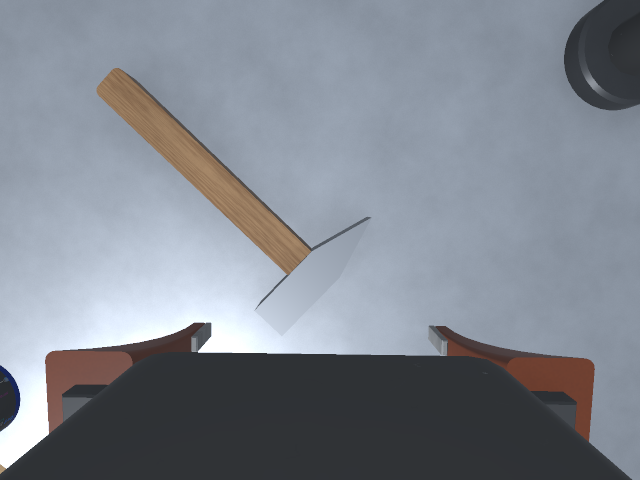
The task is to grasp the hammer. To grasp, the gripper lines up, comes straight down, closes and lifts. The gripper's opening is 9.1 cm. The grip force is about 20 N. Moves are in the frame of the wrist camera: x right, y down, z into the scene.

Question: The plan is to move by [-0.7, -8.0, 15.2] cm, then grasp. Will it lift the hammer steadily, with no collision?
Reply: No

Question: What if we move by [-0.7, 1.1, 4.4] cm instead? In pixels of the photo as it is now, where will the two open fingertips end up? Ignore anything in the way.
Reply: [222, 328] and [389, 331]

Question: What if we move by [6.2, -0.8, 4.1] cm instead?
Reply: [350, 296] and [520, 298]

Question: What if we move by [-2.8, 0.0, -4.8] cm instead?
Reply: [64, 370] and [381, 375]

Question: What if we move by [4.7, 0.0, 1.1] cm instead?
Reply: [323, 323] and [526, 326]

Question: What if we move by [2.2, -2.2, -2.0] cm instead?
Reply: [256, 283] and [505, 286]

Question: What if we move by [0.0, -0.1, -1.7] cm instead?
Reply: [198, 338] and [441, 341]

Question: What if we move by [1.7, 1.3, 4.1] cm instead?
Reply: [266, 334] and [436, 337]
